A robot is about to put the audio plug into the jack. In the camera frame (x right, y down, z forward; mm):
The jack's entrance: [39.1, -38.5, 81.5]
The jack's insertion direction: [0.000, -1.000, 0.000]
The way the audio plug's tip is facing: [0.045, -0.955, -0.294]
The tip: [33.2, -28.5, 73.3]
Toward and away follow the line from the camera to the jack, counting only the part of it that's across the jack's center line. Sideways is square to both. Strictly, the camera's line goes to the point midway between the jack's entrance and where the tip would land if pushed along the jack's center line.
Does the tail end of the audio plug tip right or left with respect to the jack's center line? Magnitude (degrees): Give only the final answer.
left, 10°

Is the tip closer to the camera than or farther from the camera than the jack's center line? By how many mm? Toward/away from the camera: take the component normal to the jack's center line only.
closer, 10 mm

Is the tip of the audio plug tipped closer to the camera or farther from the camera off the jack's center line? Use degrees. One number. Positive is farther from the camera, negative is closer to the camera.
-15
